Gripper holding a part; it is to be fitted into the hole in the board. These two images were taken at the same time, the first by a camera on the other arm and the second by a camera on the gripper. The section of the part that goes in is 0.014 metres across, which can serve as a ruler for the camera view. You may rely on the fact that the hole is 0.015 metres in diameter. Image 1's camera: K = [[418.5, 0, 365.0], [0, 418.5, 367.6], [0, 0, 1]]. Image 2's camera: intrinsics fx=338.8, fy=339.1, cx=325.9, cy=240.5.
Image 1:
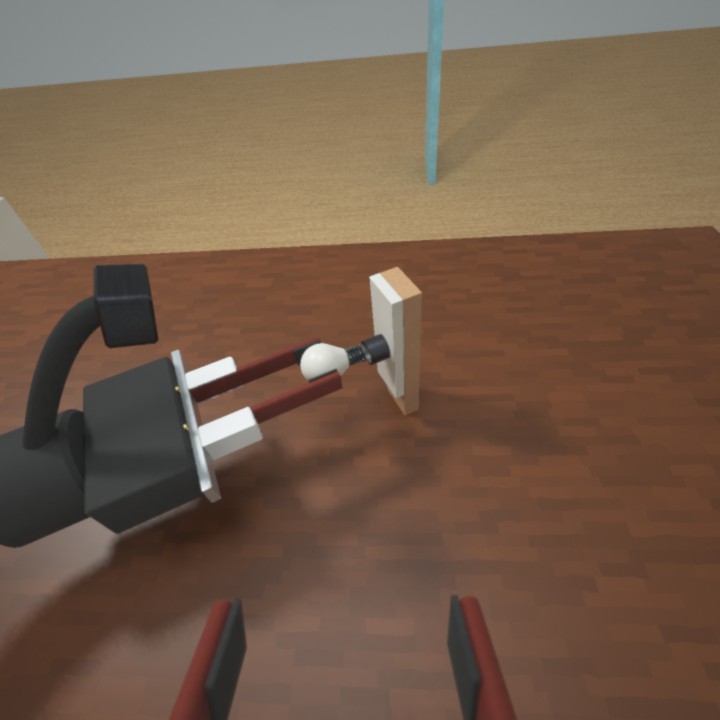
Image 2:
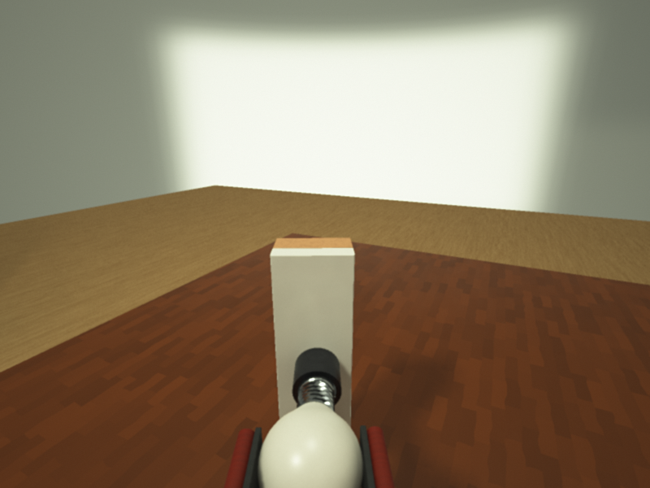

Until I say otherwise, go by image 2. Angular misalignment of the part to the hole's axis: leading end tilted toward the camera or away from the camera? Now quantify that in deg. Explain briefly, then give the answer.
If it were straight, the part would be seen about 42° from end-on
It's seen about 38° from end-on
Its tail end leans 42 - 38 = 4° toward the camera, so its leading end points away from the camera
Answer: 4° away
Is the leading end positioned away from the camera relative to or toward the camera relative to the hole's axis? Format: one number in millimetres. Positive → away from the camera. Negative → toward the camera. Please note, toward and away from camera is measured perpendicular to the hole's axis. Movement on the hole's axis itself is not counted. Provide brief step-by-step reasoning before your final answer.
Image 2: leading end at (317,392), hole at (316,391)
Image 1: leading end at (363,352), hole at (366,353)
Let g be the gap along the axis, d the offset away from image 2's camera, and s the offset to the right in image 2
s ≈ 0.0 mm
In image 2 it looks 0.2 mm out along the axis: 0.66 g + 0.75 d = 0.2
In image 1 it looks 2.3 mm out along the axis: 0.97 g + 0.19 d - 0.16 s = 2.3
Solving: g = 2.8 mm, d = -2.2 mm
Answer: -2.2
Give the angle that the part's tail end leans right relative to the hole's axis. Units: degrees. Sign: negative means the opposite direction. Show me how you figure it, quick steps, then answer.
Leading end at (317,392)
30 mm back along its center line: (311,459)
If it were straight, that would be at (316,465)
The difference has a component of 4.9 px left
At about 3.33 px/mm, that's 4.9 / 3.33 = 1.5 mm
Its tail end leans asin(1.5 / 30) = 3° that way, so its leading end points right
Answer: -3
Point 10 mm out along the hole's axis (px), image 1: (354,358)
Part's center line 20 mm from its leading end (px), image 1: (337,360)
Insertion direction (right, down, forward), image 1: [0.90, -0.37, 0.23]
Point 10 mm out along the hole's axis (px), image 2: (316,411)
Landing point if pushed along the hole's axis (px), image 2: (317,387)
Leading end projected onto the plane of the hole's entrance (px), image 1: (366,351)
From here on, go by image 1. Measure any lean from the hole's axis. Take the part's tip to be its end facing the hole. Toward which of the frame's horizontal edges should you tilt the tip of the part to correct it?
Toward the top edge
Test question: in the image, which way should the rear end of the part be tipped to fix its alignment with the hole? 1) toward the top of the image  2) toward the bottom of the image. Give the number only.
2
